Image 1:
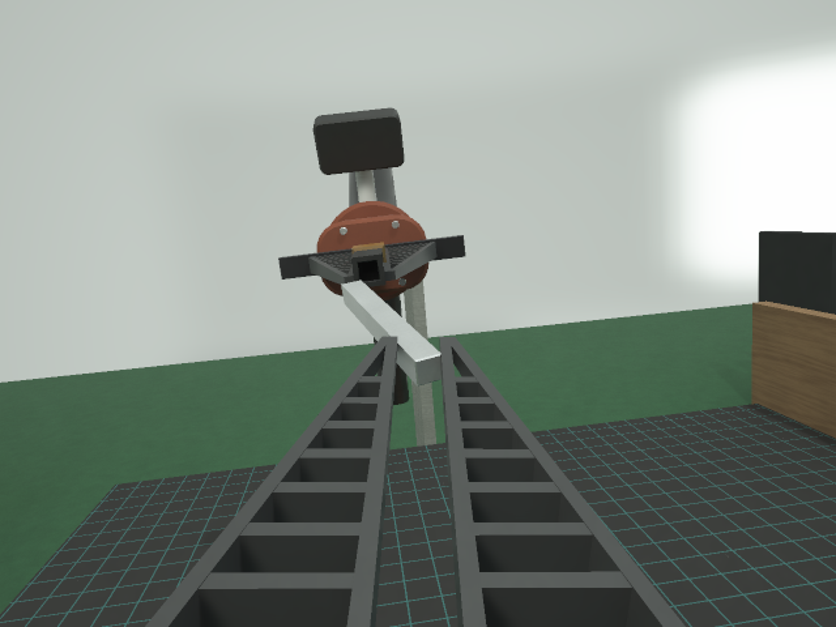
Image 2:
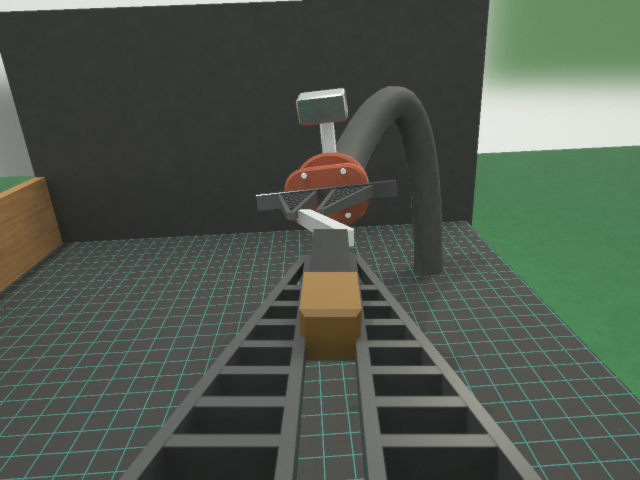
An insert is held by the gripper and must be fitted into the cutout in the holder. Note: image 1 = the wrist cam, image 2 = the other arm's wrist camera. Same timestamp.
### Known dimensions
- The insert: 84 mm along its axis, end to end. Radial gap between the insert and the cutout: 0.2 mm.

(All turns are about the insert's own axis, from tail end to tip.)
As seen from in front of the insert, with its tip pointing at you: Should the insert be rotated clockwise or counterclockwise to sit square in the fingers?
Counterclockwise
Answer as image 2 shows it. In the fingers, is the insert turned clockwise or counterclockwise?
Clockwise
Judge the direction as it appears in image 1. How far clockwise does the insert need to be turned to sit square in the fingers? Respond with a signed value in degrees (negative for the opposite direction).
7
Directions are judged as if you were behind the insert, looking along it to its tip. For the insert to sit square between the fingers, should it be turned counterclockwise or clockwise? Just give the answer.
Clockwise
